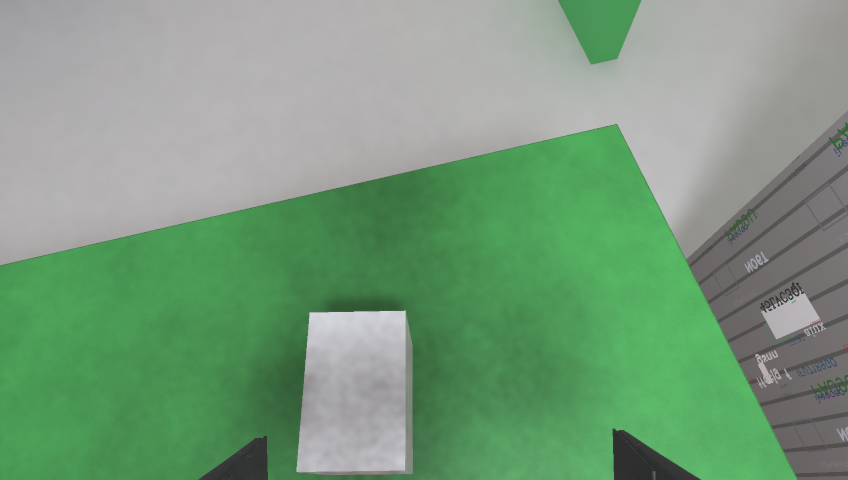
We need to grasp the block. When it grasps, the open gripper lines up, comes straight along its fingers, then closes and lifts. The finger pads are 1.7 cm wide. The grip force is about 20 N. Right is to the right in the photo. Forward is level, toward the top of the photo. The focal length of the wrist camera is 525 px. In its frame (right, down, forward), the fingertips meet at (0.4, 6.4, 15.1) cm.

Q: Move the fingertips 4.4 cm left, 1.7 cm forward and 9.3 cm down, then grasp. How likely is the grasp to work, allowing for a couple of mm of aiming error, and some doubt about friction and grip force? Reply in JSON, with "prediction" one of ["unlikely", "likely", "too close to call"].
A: {"prediction": "unlikely"}
